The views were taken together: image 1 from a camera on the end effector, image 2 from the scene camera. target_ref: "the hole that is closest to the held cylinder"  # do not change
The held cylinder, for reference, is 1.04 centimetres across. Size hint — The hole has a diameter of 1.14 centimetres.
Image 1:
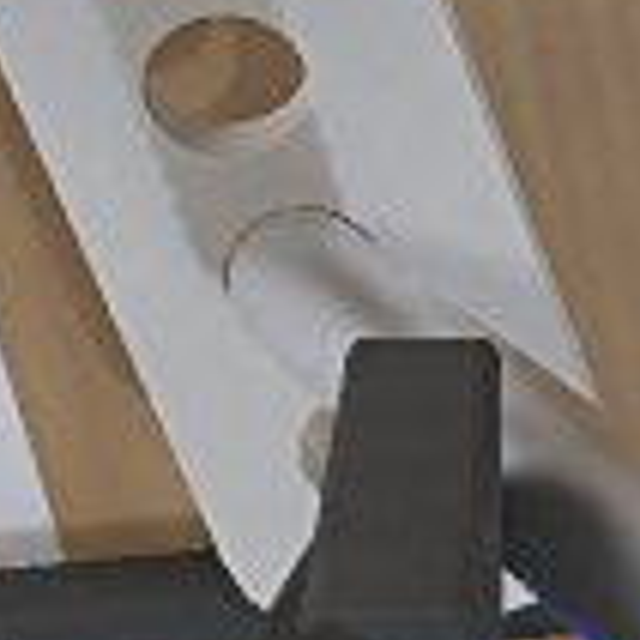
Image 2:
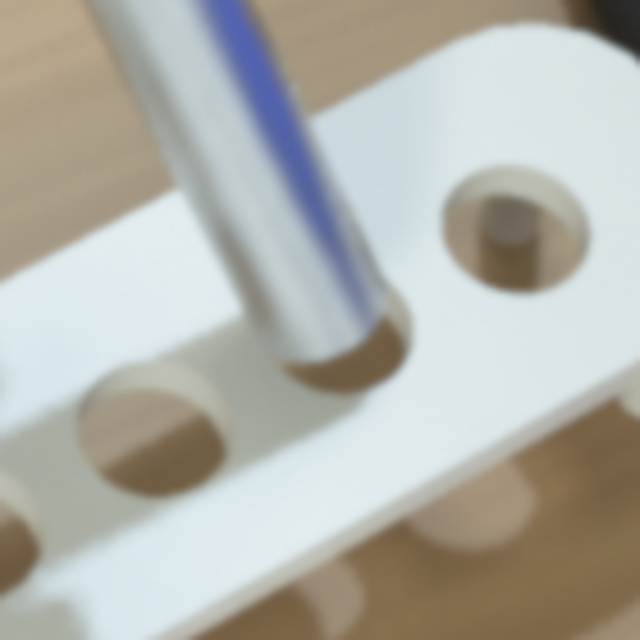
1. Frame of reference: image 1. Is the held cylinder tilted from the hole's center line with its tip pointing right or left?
Left

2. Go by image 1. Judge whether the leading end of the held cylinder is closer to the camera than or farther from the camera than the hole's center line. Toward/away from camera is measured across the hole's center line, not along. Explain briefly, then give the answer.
Image 1: tip at (301, 283), hole at (303, 274)
Image 2: tip at (319, 305), hole at (337, 327)
Let g be the gap along the axis, d the offset away from image 1's camera, and s the offset to the right in image 1
s ≈ -0.1 mm
In image 1 it looks 0.6 mm out along the axis: 0.56 g + 0.83 d = 0.6
In image 2 it looks -1.7 mm across the axis (right is positive): 0.89 d - 0.47 s = -1.7
Solving: g = 4.0 mm, d = -2.0 mm
Answer: Closer

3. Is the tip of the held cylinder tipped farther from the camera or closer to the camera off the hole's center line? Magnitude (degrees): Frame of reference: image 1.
Farther, 22 degrees
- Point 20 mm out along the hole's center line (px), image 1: (299, 445)
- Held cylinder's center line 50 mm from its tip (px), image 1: (529, 469)
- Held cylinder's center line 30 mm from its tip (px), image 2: (183, 30)
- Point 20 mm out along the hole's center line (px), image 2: (375, 182)
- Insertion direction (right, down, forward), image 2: [-0.06, 0.46, 0.89]
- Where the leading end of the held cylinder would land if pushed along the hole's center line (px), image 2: (312, 333)
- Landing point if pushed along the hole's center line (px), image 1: (301, 250)

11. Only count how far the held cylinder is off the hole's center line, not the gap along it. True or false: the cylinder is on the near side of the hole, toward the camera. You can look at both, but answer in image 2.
True

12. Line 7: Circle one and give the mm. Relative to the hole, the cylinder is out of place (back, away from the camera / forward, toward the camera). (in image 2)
Forward, toward the camera, 1.0 mm

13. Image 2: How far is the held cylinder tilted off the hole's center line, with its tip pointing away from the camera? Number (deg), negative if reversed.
-4
